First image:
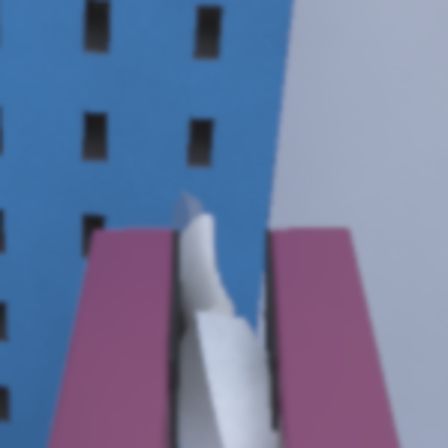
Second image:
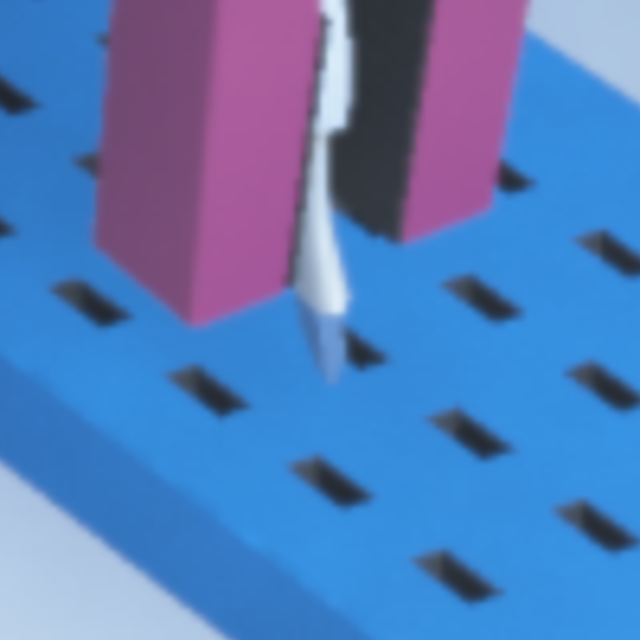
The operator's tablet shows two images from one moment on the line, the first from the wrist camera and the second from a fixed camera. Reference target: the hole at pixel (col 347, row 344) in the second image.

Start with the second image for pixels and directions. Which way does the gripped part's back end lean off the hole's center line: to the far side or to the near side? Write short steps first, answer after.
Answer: Tip at (326, 374)
10 mm back along its center line: (311, 255)
If it were straight, that would be at (330, 248)
The difference has a component of 6.8 px to the near side
At about 7.27 px/mm, that's 6.8 / 7.27 = 0.9 mm
Its back end leans asin(0.9 / 10) = 5° that way, so its tip points to the far side
Answer: near side
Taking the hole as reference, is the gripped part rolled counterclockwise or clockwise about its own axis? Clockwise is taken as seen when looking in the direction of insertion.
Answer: clockwise
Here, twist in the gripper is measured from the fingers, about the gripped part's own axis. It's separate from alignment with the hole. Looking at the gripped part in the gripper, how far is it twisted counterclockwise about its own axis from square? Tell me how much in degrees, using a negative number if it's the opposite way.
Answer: -22
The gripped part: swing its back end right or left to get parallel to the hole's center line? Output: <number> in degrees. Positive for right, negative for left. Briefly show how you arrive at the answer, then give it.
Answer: Tip at (326, 374)
10 mm back along its center line: (311, 255)
If it were straight, that would be at (330, 248)
The difference has a component of 18.9 px left
At about 14.72 px/mm, that's 18.9 / 14.72 = 1.3 mm
Its back end leans asin(1.3 / 10) = 7° that way, so its tip points right
Answer: 7
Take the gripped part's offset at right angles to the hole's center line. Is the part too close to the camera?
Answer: Yes.
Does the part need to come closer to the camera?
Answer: No.
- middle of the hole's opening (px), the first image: (93, 236)
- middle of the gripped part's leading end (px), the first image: (180, 200)
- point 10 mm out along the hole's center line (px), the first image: (87, 293)
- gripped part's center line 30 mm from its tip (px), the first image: (221, 396)
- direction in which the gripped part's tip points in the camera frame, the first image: [-0.16, -0.63, 0.76]
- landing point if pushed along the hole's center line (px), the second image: (324, 452)
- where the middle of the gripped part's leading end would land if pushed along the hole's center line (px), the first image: (181, 166)
